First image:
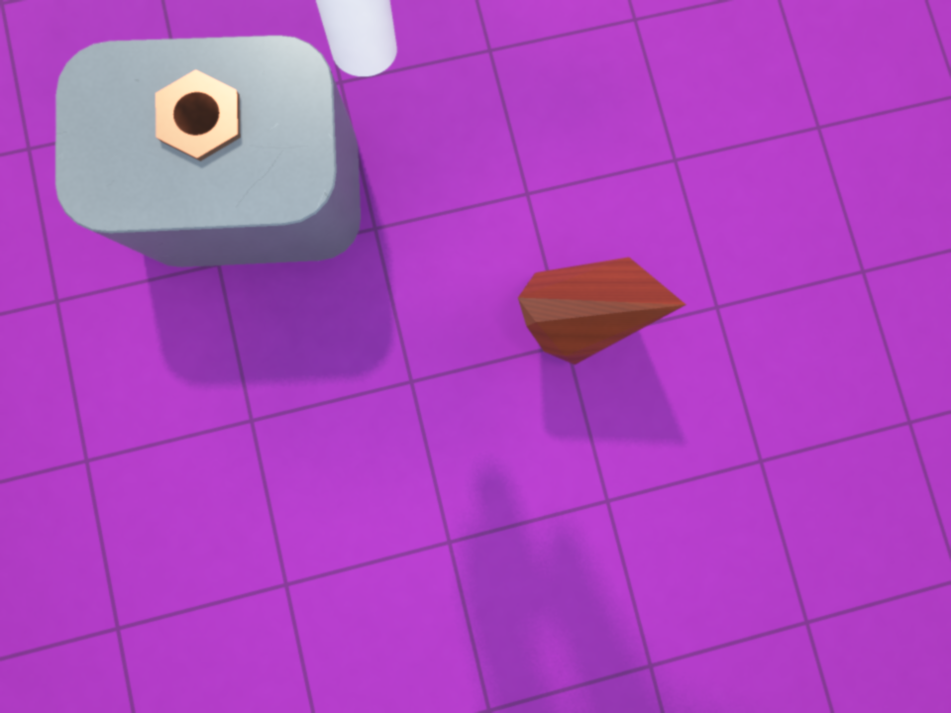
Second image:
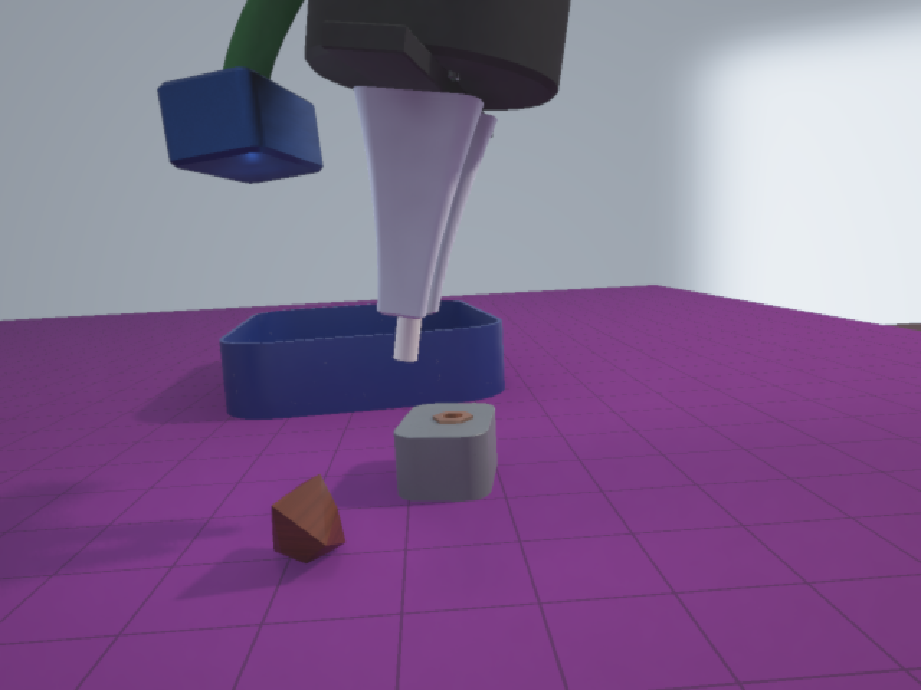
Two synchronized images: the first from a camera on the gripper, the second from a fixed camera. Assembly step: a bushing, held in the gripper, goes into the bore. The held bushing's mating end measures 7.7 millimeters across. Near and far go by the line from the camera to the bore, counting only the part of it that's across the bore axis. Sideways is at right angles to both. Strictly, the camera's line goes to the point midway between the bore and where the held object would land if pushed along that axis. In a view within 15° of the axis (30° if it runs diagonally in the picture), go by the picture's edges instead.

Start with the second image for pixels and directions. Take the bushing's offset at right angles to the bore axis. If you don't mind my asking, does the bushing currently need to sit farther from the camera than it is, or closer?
farther
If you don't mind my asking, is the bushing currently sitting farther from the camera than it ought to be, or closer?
closer
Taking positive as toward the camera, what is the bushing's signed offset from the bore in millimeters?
+31.1 mm
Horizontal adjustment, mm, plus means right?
15.7 mm
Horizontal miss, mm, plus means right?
-15.7 mm
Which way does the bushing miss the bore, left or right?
left
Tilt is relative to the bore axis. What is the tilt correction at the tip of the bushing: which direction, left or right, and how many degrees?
Right, 9.5°
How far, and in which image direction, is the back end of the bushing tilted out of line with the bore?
9.5° to the right
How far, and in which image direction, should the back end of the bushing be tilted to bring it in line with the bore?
9.5° to the left
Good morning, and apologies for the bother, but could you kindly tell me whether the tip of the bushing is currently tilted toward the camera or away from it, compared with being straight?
Away
